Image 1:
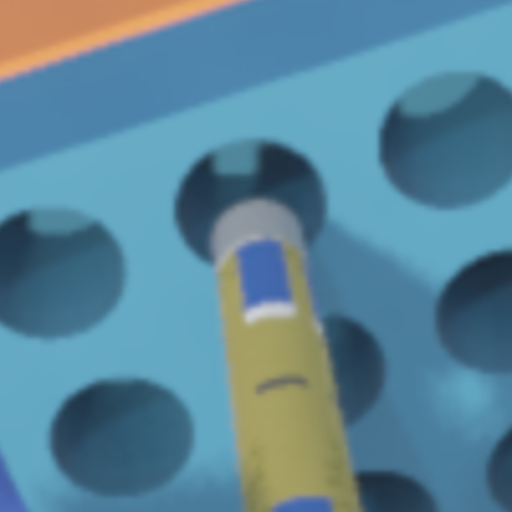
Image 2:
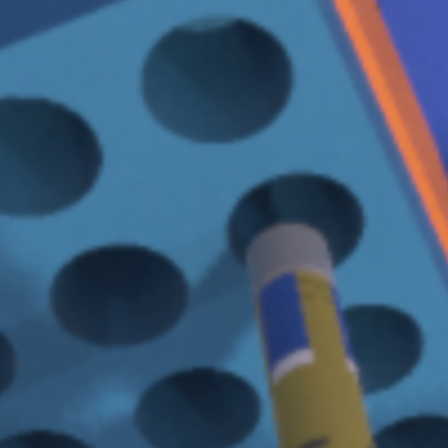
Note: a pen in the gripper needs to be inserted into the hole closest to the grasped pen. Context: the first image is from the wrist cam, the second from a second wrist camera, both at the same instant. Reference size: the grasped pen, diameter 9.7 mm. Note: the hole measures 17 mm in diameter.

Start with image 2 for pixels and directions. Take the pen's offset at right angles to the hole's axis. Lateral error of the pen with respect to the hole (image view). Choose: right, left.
Left
